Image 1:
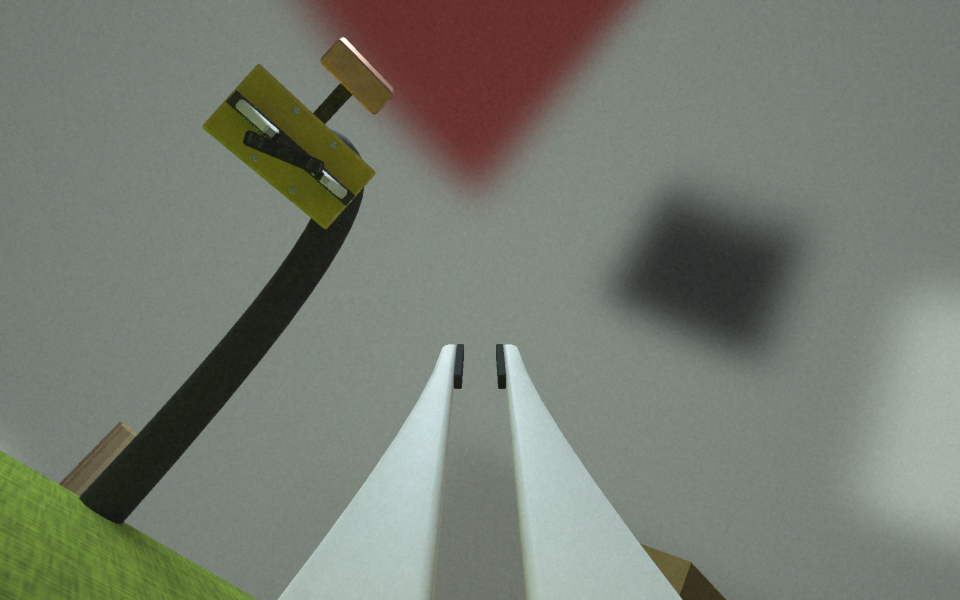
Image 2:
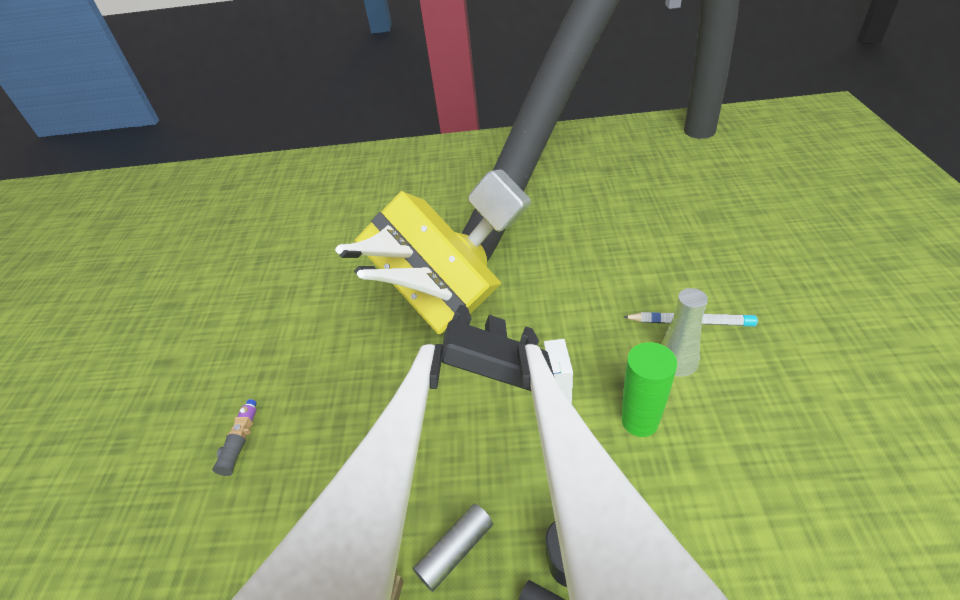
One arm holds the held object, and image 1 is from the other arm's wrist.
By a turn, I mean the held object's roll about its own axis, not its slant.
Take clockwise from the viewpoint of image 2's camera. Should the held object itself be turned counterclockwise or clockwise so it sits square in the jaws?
counterclockwise

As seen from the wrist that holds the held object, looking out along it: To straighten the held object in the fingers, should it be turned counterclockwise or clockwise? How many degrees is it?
20° counterclockwise

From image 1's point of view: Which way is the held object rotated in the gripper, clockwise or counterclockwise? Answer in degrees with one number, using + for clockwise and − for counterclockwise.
-20
